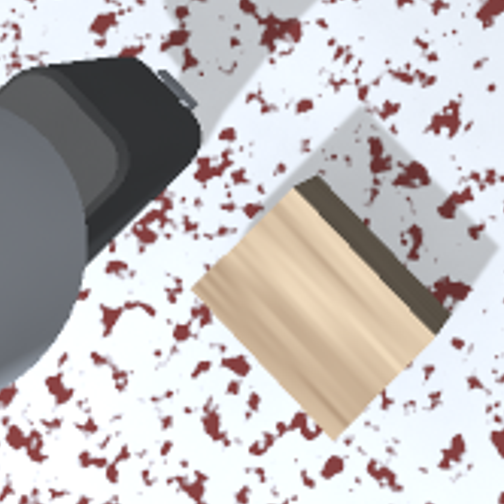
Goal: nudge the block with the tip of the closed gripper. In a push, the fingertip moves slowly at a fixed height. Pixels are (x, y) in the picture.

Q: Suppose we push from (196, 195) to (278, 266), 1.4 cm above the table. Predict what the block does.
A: It slides along with almost no turn.
